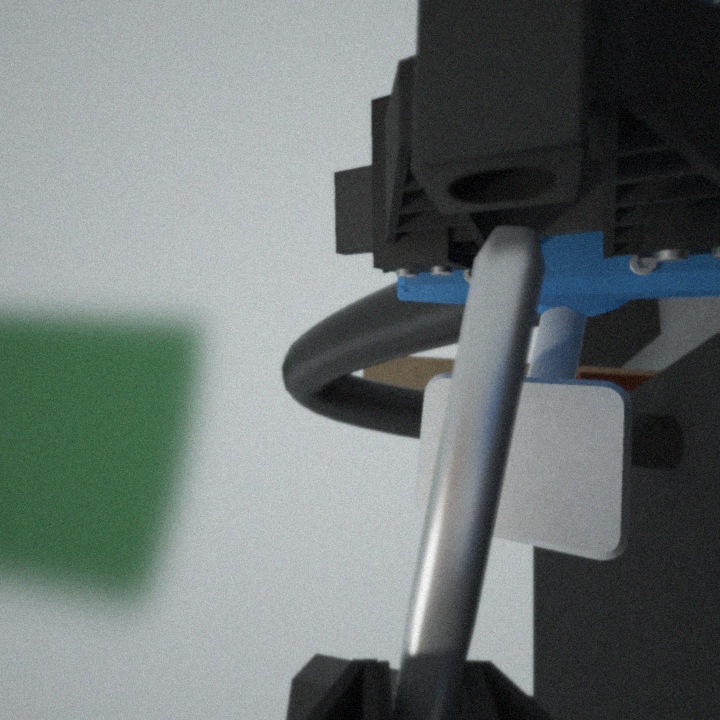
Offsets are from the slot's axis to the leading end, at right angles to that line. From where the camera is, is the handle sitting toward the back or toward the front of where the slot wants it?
back
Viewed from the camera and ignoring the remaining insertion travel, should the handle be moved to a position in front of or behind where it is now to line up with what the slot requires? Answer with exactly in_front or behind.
in_front
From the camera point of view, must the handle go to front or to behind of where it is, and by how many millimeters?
To front, 5 mm
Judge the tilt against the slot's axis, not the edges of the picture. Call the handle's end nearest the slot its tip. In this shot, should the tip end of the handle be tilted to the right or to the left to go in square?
It should be tilted to the left.
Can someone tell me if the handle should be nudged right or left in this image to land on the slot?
It should be nudged left.
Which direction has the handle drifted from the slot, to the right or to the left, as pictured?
It has drifted to the right.
